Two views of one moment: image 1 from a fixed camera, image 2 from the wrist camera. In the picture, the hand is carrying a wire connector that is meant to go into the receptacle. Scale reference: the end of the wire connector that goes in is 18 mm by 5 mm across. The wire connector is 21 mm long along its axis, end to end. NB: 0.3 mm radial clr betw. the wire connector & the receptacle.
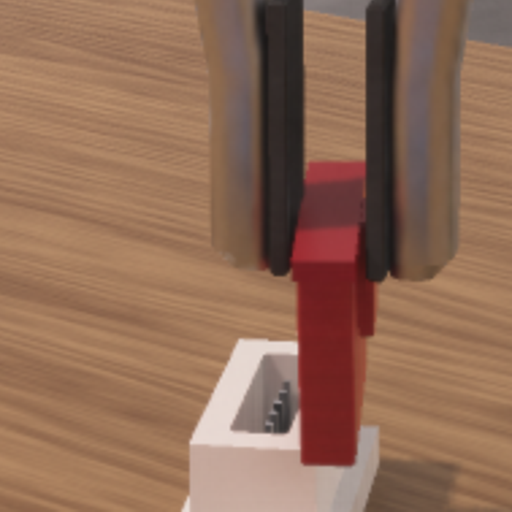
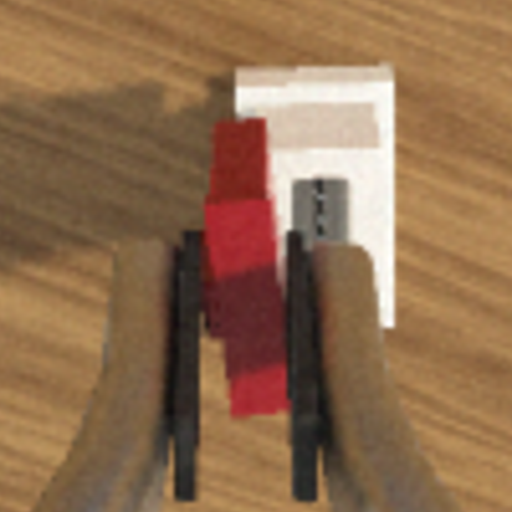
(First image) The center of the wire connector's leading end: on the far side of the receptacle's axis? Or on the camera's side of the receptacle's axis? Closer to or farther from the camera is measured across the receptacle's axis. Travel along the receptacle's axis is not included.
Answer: Camera's side

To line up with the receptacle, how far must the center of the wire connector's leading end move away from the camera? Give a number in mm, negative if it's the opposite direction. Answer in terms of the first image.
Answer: 8.2

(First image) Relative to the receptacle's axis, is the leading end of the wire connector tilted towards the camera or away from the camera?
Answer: Away

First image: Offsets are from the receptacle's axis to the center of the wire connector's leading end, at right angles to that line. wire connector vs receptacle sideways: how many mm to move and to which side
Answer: 5.5 mm, left

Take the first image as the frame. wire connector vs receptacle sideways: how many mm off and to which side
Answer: 5.5 mm, right

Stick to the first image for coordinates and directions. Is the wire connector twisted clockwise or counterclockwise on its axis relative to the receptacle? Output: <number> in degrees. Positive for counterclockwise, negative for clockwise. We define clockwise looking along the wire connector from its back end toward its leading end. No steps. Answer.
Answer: 5

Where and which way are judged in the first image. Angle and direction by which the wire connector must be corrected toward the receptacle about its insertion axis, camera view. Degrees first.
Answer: 5° clockwise

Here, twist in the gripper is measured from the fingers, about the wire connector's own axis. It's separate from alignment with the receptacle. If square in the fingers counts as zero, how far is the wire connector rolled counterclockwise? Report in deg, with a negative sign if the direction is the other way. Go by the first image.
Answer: 7
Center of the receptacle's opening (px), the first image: [275, 392]
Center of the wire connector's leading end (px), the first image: [334, 414]
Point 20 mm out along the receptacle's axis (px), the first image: [273, 193]
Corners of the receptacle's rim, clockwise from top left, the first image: [264, 352], [320, 355], [288, 435], [228, 431]
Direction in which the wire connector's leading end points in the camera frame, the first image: [0.01, 0.94, 0.34]
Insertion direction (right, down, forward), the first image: [0.00, 0.98, 0.21]
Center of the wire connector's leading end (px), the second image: [250, 206]
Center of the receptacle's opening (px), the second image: [322, 261]
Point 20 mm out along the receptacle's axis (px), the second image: [334, 388]
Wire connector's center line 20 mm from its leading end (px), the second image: [250, 303]
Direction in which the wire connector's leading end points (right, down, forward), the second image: [0.03, -0.23, 0.97]
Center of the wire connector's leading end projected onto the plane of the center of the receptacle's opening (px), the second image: [250, 199]
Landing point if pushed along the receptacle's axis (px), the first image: [334, 427]

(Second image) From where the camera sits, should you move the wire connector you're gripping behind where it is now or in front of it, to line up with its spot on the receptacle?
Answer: Behind

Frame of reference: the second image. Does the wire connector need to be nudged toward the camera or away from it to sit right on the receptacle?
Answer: Away from it
